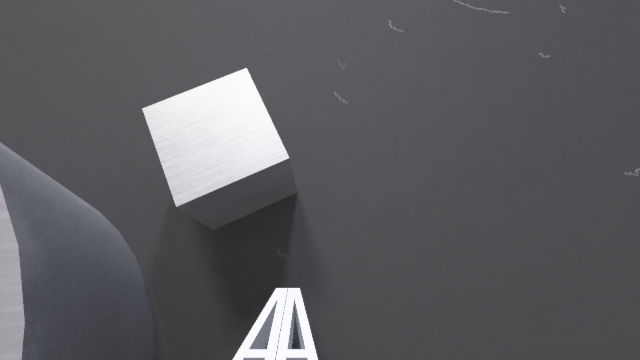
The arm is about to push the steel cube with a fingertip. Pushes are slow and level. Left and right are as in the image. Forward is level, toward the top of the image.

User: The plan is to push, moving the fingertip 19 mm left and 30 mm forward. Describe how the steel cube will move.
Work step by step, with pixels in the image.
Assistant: The push goes from (288, 294) to (230, 194).
In the image, it goes mostly up.
The center of mass is at (228, 155). Projected to the push's height, it's at (233, 162).
The push's line passes left of the center of mass.
Pushing up, left of the center of mass, turns it clockwise.
Answer: It slides, and turns clockwise by about 15° (seen from above).

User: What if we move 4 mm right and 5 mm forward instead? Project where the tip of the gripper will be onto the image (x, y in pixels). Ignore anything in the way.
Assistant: (302, 275)

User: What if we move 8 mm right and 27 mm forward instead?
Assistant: (315, 204)
